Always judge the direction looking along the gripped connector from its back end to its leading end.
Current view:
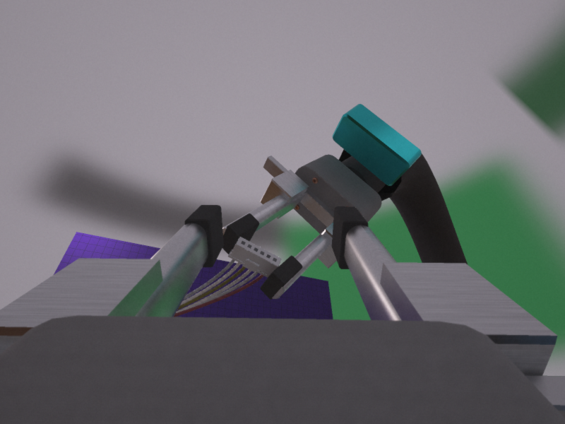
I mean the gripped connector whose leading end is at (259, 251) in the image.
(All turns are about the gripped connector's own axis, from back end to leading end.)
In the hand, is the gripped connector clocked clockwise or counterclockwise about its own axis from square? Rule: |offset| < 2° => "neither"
Clockwise

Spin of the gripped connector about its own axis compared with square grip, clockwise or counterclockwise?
Clockwise
